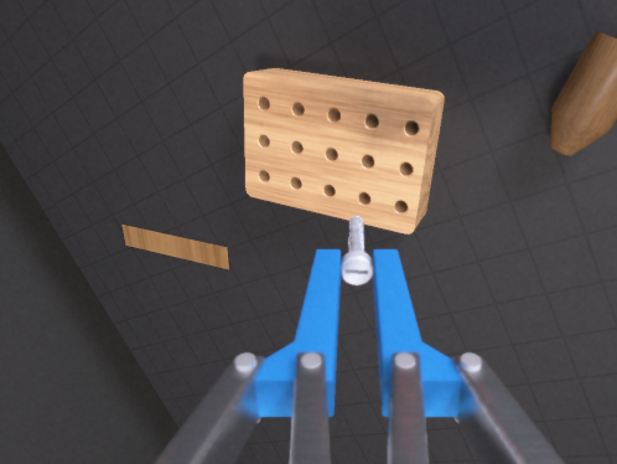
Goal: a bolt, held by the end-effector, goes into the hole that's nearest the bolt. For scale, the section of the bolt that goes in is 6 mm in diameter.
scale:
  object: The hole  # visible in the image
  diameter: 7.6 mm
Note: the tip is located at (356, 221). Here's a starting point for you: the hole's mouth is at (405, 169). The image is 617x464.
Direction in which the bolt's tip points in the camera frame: [0.00, -0.43, 0.90]
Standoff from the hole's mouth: 70.3 mm
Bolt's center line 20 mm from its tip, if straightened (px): (337, 240)
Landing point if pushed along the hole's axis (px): (402, 176)
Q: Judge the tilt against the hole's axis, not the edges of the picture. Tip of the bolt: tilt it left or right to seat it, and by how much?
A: Right by 21.6°
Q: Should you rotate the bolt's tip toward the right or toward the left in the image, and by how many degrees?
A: Toward the right, 21.6°
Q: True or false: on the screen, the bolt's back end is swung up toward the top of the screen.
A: False
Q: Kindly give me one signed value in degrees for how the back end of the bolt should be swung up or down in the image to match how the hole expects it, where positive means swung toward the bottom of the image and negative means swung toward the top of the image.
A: -1.5°
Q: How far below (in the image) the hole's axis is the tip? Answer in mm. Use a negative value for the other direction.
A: 3.9
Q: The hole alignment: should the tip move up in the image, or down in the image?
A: Up
